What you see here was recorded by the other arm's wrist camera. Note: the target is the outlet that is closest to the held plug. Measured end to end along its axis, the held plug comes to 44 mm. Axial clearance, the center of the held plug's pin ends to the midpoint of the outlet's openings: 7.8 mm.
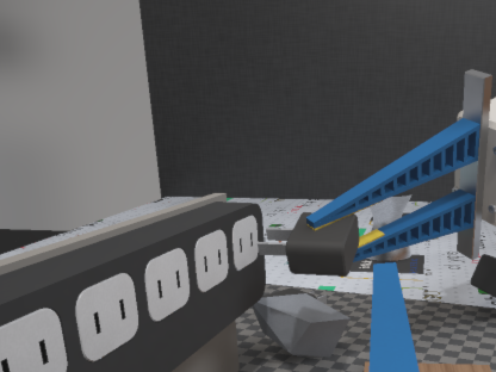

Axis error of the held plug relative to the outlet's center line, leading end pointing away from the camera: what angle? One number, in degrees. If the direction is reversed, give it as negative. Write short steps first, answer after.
Leading end at (262, 241)
30 mm back along its center line: (322, 243)
If it were straight, that would be at (322, 244)
The difference has a component of 0.2 px farther from the camera
At about 0.6 px/mm, that's 0.2 / 0.6 = 0.3 mm
Its rear end leans asin(0.3 / 30) = 1° that way, so its leading end points closer to the camera
Answer: -1
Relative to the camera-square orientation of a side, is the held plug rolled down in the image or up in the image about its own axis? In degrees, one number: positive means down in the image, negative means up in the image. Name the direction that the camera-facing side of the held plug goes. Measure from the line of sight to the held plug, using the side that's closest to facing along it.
34
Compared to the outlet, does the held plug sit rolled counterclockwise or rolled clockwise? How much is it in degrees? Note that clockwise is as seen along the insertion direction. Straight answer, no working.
20° counterclockwise
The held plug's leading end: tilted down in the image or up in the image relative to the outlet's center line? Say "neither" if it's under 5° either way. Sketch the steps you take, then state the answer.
Leading end at (262, 241)
30 mm back along its center line: (322, 243)
If it were straight, that would be at (322, 244)
The difference has a component of 0.9 px up in the image
At about 2.14 px/mm, that's 0.9 / 2.14 = 0.4 mm
Its rear end leans asin(0.4 / 30) = 1° that way, so its leading end points down in the image
Answer: neither
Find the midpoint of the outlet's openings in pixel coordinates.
(246, 242)
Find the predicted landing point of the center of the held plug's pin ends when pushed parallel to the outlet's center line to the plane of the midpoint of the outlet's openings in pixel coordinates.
(247, 240)
